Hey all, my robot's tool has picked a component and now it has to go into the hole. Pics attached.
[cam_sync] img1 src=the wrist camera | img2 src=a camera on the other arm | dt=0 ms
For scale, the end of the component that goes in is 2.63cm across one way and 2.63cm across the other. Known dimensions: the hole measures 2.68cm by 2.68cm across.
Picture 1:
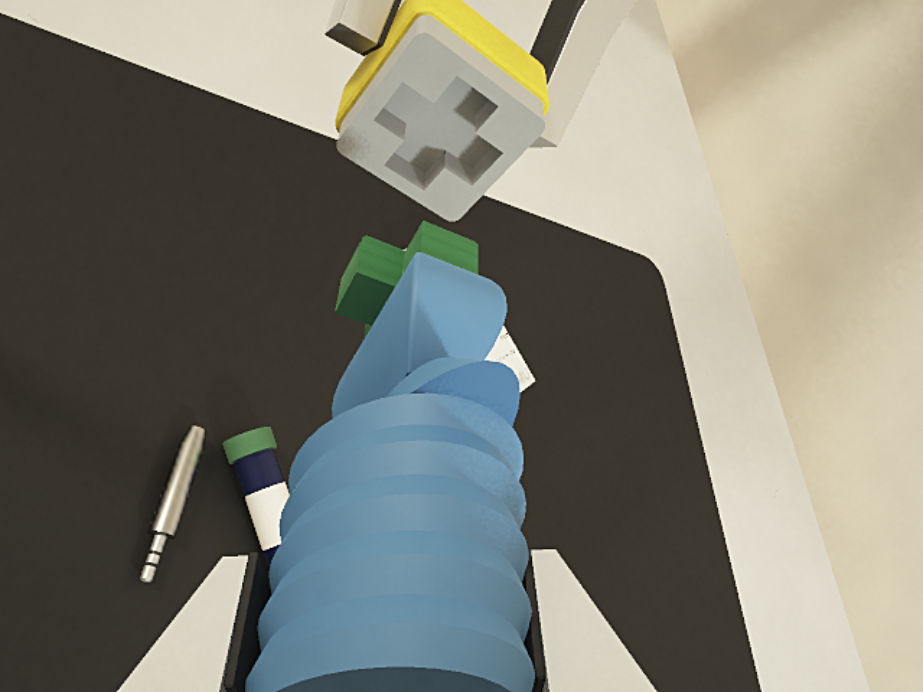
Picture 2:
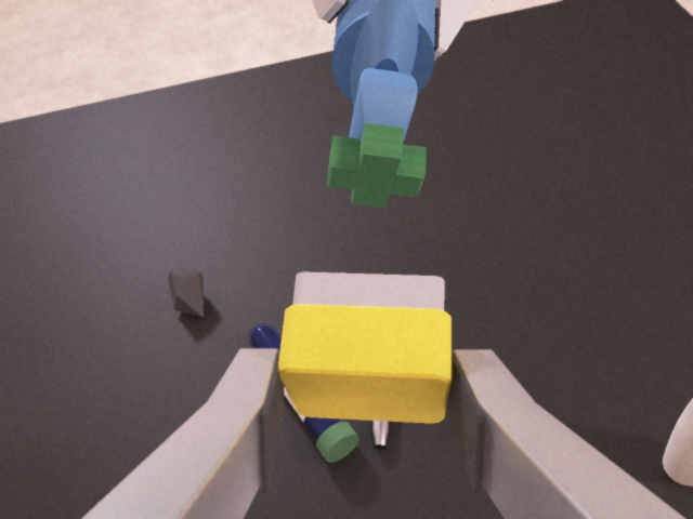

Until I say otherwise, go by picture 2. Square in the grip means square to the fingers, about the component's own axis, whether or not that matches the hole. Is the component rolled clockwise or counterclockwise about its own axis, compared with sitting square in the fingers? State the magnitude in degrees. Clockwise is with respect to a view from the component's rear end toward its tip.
26 degrees clockwise
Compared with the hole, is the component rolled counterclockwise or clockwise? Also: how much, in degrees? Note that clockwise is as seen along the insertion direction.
11 degrees counterclockwise
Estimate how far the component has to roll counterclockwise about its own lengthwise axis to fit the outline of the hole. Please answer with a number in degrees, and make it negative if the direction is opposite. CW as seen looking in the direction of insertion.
-11
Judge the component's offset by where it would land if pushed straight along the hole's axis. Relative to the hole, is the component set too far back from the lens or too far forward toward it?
Too far back from the lens, 6.0 mm.
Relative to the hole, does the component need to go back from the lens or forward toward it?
Forward toward the lens, 6.0 mm.
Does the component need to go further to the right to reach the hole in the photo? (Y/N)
Y
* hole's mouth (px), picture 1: (439, 136)
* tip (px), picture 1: (419, 279)
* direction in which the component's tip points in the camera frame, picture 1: [0.02, -0.72, 0.69]
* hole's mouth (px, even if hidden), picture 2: (372, 304)
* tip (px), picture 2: (375, 182)
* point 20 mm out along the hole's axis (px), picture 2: (376, 233)
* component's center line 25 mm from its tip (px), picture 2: (379, 111)
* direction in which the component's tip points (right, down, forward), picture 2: [-0.07, 0.89, -0.46]
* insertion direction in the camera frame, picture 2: [-0.07, 0.89, -0.46]
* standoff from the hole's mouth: 39.9 mm
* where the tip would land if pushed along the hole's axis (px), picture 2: (366, 313)
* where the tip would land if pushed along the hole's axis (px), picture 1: (429, 159)
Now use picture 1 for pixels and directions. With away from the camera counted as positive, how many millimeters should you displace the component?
-5.9 mm
